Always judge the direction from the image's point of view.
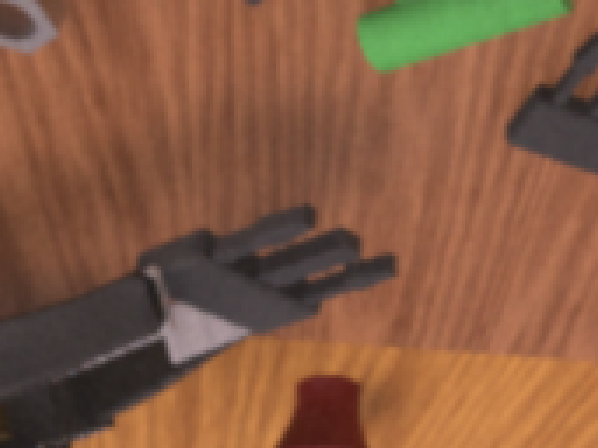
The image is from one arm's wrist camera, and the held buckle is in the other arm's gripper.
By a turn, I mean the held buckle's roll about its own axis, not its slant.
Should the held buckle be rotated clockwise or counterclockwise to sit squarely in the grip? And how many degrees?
Counterclockwise, 26 degrees

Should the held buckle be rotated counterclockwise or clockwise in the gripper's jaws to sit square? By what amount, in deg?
Counterclockwise, 26 degrees

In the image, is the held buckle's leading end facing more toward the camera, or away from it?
Toward
